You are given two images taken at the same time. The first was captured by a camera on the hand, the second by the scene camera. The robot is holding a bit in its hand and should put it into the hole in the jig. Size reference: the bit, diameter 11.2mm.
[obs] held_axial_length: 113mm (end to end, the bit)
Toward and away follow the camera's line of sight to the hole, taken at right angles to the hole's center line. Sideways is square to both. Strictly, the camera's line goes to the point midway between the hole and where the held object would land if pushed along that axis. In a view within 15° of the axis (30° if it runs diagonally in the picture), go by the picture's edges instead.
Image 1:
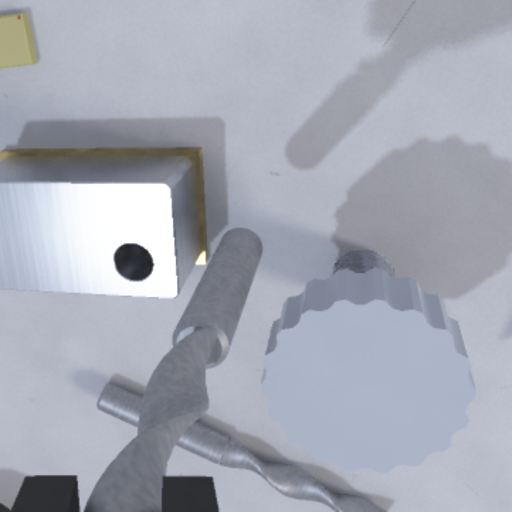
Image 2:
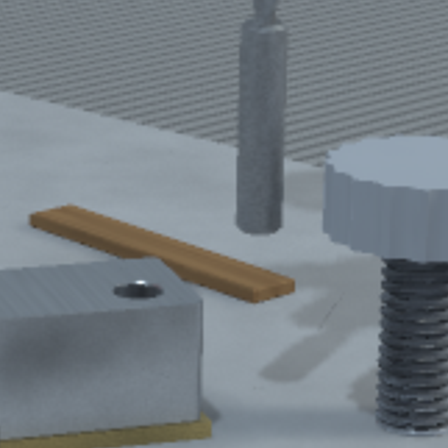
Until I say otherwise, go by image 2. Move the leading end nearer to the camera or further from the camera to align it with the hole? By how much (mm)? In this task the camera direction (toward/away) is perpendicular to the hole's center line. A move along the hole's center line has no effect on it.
Nearer, 20.6 mm

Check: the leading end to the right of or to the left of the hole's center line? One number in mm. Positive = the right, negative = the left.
28.3

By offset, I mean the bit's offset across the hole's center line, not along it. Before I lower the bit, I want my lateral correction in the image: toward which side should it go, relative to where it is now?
The left.

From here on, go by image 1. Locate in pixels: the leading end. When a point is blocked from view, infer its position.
(241, 246)

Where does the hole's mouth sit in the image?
(133, 262)

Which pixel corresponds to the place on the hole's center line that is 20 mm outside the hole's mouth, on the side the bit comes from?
(110, 292)

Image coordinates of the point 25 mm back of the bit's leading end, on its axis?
(224, 287)

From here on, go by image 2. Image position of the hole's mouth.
(137, 290)

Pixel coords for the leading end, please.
(258, 229)

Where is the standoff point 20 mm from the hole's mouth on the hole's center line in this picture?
(139, 208)

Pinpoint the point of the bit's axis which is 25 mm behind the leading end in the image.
(261, 128)

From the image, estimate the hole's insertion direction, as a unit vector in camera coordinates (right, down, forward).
[-0.01, 0.96, 0.28]

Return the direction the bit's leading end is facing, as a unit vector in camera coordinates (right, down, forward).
[-0.01, 0.96, 0.29]

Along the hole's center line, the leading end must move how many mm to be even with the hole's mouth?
9.3 mm

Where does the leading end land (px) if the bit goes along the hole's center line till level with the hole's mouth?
(257, 266)

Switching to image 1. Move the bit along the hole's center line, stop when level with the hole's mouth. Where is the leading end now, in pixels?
(247, 233)
